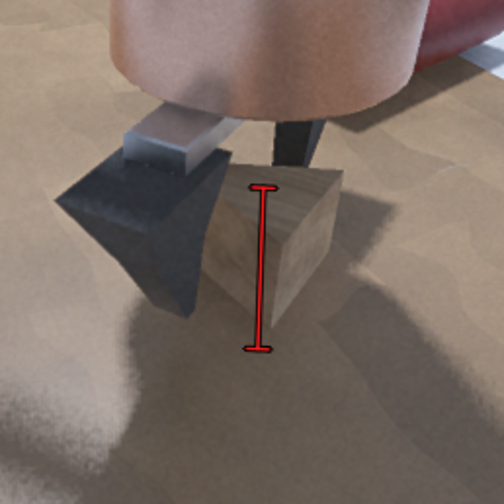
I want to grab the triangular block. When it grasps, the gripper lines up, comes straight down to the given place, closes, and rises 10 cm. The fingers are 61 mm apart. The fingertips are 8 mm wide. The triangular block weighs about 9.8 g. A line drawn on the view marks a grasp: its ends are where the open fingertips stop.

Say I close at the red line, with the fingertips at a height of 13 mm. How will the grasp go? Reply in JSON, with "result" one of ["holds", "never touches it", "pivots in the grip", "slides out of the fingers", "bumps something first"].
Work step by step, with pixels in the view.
Open fingertips: (257, 349) and (263, 187)
Way in: clear.
The fingers overlap it by 11 mm from their tips.
Width at the pads: 32 mm
Once gripped, the pads press on it head-on.
Weight: about 9.8 g
Center of mass: (260, 231), 5 mm horizontally from the middle of where it's gripped
The pads can hold that.
Answer: {"result": "holds"}
